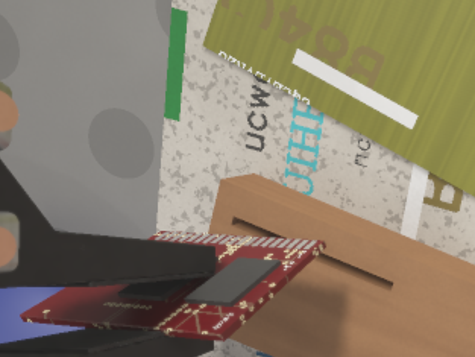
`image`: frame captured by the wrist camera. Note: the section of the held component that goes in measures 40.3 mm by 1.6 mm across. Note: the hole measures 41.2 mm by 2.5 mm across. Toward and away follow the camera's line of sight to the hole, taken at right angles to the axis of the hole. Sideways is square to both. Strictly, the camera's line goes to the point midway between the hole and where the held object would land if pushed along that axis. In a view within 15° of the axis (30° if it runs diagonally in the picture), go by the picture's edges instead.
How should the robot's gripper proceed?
Swing the held component's rear end 13.2° toward the top of the picture and 11.2° to the near side, pivoting on its leading end. Twist it 22.1° clockwise, as seen from its rear end. Move the held component 9.2 mm toward the bottom of the picture and 6.6 mm to the near side. Then guide it straight in.
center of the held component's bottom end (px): (242, 238)
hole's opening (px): (312, 254)
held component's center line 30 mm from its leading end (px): (122, 325)
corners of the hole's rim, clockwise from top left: (233, 216), (393, 282), (390, 291), (231, 225)
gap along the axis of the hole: 10.2 mm
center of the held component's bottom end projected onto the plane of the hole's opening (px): (271, 228)
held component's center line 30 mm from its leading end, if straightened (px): (120, 280)
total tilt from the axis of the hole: 17.3°
